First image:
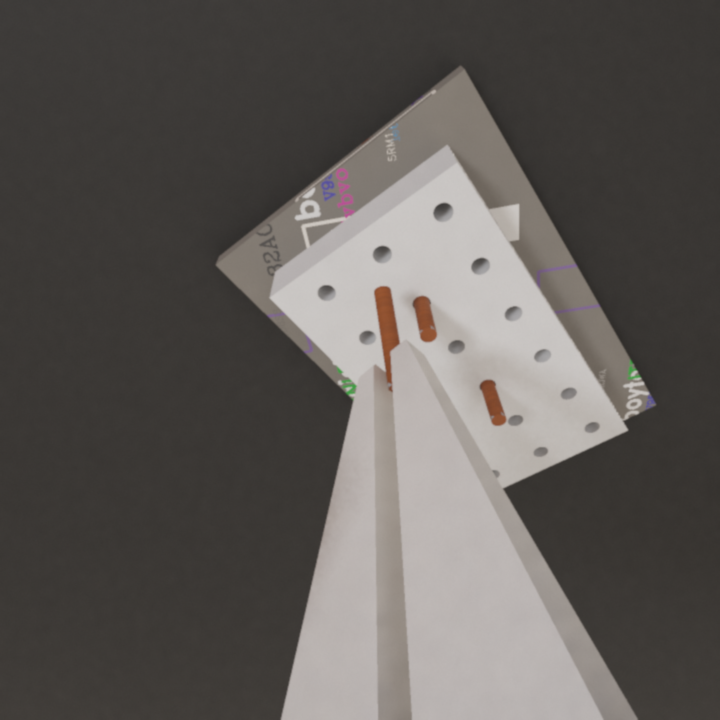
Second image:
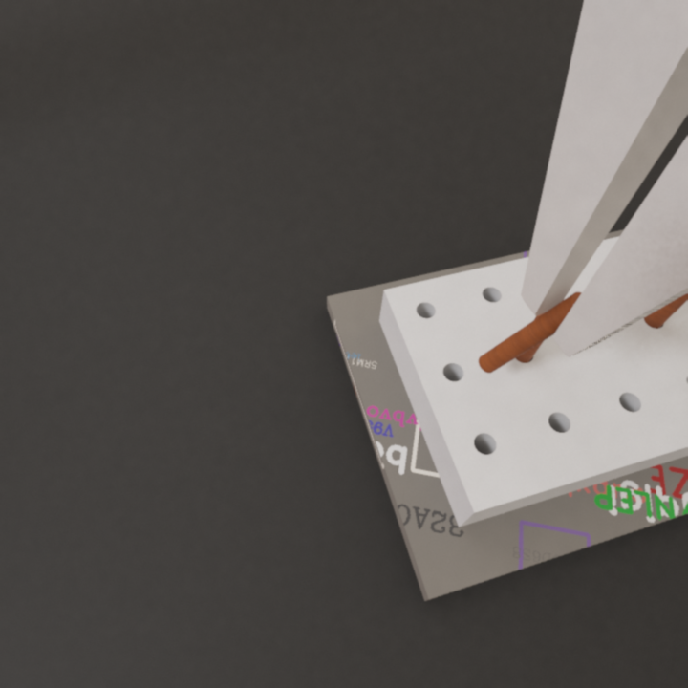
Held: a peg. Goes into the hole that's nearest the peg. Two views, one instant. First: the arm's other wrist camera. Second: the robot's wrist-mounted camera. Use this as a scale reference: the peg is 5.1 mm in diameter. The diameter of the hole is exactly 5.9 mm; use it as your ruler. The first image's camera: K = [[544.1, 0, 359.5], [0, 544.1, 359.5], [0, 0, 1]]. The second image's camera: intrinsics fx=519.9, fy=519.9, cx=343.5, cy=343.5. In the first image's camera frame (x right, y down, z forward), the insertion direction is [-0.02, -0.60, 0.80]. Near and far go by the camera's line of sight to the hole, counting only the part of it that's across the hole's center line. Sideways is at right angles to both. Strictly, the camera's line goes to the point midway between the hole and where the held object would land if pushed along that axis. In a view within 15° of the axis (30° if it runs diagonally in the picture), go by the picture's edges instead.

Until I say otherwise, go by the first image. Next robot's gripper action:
Tilt the peg's tail end 2° left and 21° toward the camera, pivoting on its tip. Move the peg 1.2 mm right and 6.7 mm toward the camera. Then guide it straight in.
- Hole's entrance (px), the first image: [382, 254]
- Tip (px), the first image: [382, 291]
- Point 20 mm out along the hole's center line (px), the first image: [386, 287]
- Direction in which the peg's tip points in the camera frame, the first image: [-0.10, -0.84, 0.53]
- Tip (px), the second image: [486, 363]
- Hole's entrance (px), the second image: [453, 372]
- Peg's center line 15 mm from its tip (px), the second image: [525, 339]
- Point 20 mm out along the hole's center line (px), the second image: [470, 335]
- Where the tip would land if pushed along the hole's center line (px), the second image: [477, 381]
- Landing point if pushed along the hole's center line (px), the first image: [380, 274]
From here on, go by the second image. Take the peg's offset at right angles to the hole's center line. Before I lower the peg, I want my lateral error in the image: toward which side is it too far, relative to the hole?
The right.
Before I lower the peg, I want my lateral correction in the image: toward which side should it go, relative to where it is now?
The left.
